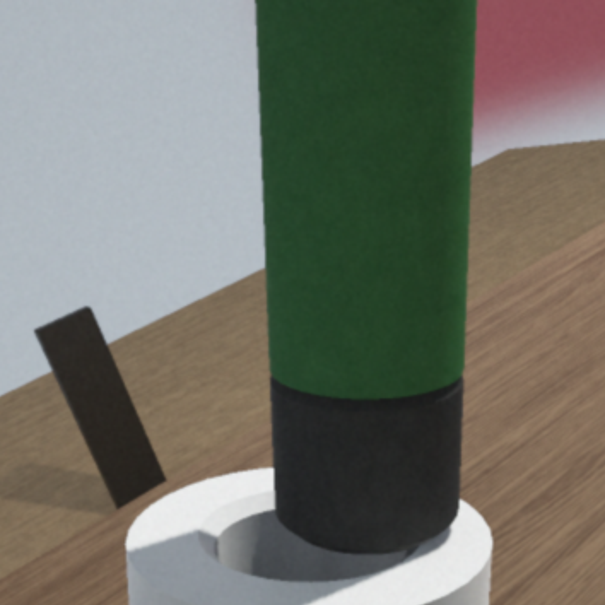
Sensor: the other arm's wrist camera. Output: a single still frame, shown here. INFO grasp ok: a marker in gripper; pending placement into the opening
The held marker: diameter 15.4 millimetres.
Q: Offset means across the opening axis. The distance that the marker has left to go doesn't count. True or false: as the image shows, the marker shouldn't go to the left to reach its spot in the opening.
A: False

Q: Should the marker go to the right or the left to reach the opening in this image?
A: The left

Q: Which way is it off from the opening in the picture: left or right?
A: Right

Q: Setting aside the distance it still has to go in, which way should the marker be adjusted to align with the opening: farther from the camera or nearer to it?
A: Nearer

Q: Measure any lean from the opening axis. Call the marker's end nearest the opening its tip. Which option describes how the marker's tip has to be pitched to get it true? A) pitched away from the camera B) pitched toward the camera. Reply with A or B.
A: B
